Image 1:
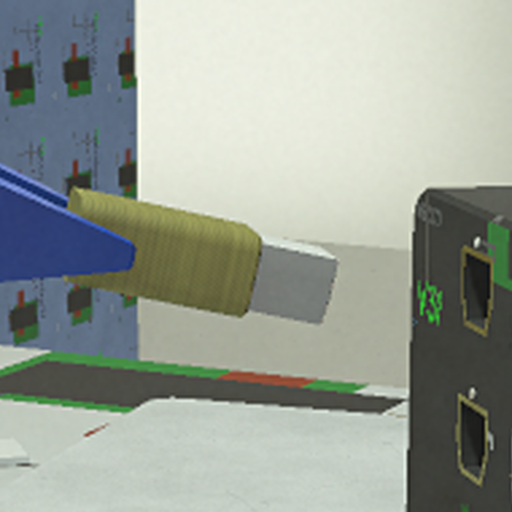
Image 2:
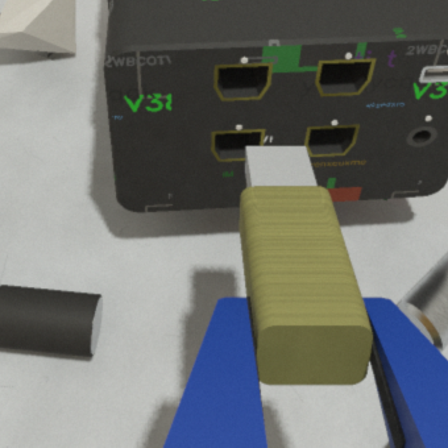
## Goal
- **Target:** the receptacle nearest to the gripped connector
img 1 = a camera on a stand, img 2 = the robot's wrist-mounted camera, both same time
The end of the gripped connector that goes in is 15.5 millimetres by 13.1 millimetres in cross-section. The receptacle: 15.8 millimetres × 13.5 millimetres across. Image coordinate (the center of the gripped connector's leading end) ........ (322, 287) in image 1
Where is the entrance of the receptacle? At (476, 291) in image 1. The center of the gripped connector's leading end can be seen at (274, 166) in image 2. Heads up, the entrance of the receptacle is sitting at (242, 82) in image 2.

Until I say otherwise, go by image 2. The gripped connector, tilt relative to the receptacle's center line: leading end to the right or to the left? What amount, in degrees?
right, 1°
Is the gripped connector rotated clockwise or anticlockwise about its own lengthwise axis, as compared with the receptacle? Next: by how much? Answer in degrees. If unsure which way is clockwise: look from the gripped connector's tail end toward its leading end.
0°
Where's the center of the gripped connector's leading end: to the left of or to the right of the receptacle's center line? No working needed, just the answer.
right
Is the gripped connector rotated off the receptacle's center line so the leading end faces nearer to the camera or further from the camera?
further
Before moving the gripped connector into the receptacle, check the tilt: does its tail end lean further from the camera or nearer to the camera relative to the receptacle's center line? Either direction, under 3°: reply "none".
nearer
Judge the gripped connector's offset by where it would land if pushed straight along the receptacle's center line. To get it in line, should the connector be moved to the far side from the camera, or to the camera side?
To the far side from the camera, 1.4 mm.
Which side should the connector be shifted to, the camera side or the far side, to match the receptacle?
The far side, 1.4 mm.
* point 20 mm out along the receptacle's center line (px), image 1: (379, 293)
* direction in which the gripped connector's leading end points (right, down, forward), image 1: [0.93, 0.17, 0.34]
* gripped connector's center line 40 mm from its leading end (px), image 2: (303, 309)
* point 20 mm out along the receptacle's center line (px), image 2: (252, 134)
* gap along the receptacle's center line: 32.4 mm
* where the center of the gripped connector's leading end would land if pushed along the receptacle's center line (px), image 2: (254, 76)
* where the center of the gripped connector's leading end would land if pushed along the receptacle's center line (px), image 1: (483, 283)
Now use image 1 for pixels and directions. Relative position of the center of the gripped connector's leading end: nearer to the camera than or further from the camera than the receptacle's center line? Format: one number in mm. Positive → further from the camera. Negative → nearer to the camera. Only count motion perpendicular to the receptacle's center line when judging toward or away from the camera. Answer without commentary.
-3.9
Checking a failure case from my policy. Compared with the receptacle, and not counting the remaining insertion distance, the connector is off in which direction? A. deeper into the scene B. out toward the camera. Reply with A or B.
B
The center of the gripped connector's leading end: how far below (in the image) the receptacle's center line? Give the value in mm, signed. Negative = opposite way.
-1.5
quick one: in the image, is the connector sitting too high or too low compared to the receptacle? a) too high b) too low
a
